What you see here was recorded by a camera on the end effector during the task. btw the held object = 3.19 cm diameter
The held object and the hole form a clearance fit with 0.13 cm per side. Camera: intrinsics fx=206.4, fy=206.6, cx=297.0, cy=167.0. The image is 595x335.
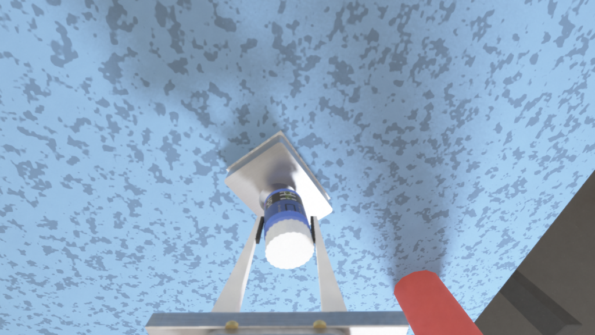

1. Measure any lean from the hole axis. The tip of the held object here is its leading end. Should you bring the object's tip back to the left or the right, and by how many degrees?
The right, 4°

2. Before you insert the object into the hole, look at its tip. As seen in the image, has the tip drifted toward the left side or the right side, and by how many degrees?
The left side, 4 degrees

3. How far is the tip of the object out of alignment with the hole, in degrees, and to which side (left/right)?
4 degrees, left

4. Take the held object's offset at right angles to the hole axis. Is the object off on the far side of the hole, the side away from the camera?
No

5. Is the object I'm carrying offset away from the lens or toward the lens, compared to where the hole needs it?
It's offset toward the lens.

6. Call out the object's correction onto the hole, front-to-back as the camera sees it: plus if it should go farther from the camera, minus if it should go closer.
+3.5 mm

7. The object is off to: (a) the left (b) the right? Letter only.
b
